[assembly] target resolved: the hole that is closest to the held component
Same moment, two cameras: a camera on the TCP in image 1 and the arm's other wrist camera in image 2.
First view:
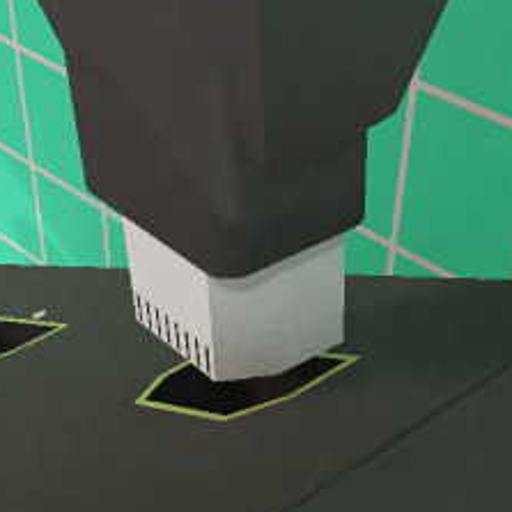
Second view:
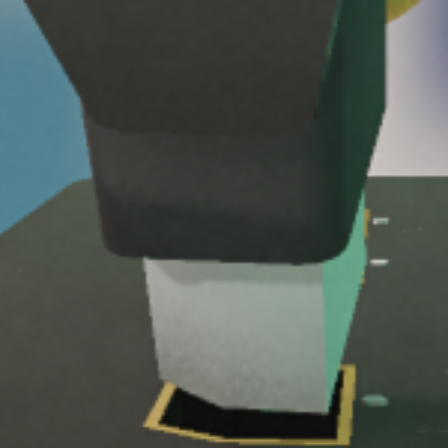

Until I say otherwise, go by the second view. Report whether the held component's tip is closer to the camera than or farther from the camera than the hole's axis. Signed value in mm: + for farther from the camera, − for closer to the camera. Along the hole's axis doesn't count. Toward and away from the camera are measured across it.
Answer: -1
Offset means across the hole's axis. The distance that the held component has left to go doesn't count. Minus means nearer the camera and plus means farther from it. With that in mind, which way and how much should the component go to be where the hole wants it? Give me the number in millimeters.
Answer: +1 mm
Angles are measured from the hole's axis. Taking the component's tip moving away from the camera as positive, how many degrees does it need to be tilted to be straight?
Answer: -20°
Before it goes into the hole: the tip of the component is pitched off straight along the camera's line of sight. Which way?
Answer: Away from the lens
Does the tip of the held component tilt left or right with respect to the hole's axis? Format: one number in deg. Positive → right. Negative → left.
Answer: 4
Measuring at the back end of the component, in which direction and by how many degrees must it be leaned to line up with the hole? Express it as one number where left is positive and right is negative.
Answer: -4°
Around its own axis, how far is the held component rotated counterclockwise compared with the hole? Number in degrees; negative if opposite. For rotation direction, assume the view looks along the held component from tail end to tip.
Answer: -7
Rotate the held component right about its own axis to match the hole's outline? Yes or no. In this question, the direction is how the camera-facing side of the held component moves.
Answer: Yes
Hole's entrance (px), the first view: (233, 379)
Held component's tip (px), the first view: (228, 325)
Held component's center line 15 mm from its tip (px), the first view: (219, 194)
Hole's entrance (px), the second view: (255, 401)
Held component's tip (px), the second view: (263, 333)
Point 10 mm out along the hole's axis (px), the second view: (254, 281)
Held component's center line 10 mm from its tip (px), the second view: (255, 223)
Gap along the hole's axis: 6 mm
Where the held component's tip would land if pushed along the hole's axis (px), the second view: (263, 404)
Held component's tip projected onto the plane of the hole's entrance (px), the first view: (243, 377)
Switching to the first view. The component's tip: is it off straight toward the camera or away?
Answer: Away, by 18°.
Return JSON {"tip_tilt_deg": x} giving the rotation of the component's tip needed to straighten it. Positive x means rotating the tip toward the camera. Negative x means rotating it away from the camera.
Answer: {"tip_tilt_deg": 18}
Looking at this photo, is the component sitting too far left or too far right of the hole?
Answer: It's sitting too far right.
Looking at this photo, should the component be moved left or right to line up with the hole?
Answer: It should be moved left.
